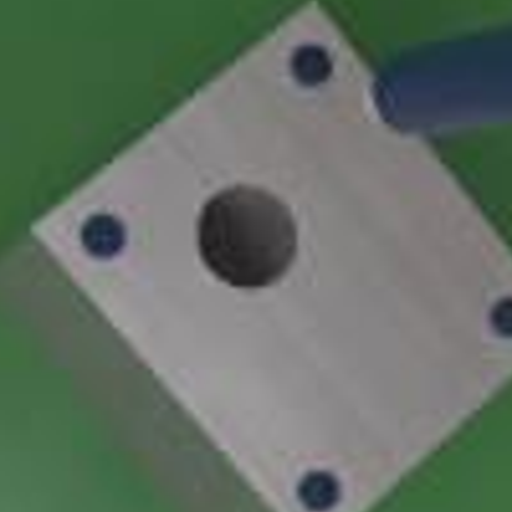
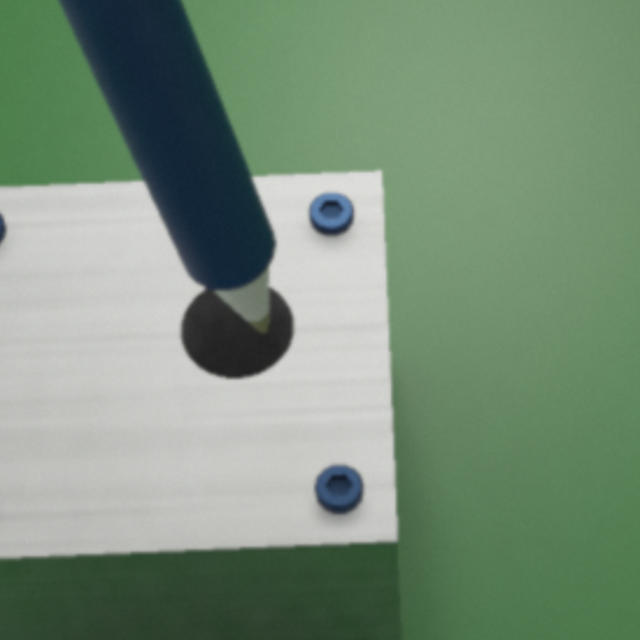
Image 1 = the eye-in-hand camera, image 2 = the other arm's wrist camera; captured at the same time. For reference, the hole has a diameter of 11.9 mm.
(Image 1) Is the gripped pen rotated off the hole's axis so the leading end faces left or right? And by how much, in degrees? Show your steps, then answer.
Leading end at (360, 102)
30 mm back along its center line: (482, 80)
If it were straight, that would be at (462, 30)
The difference has a component of 22.0 px right
At about 10.18 px/mm, that's 22.0 / 10.18 = 2.2 mm
Its rear end leans asin(2.2 / 30) = 4° that way, so its leading end points left
So: left, 4°
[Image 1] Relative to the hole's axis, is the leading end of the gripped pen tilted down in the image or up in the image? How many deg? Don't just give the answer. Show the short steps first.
Leading end at (360, 102)
30 mm back along its center line: (482, 80)
If it were straight, that would be at (462, 30)
The difference has a component of 46.3 px down in the image
At about 10.87 px/mm, that's 46.3 / 10.87 = 4.3 mm
Its rear end leans asin(4.3 / 30) = 8° that way, so its leading end points up in the image
So: up, 8°
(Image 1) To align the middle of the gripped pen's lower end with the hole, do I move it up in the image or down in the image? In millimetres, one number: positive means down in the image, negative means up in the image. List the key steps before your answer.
Leading end at (360, 102), hole at (247, 237)
Gap along the axis ≈ 21.7 mm
Pushed straight in, it lands at (301, 144)
Its miss has a component of 97.3 px up in the image
Scale that way ≈ 8.74 px/mm
Offset = 97.3 / 8.74 = 11.1 mm
So: 11.1
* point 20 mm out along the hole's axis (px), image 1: (297, 206)
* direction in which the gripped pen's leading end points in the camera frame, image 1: [-0.46, -0.15, 0.87]
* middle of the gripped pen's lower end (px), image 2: (263, 328)
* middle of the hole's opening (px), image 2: (237, 328)
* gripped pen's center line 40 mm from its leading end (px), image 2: (150, 69)
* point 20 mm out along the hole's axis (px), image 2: (221, 227)
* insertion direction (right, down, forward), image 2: [0.02, 0.53, 0.85]
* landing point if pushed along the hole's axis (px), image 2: (277, 432)
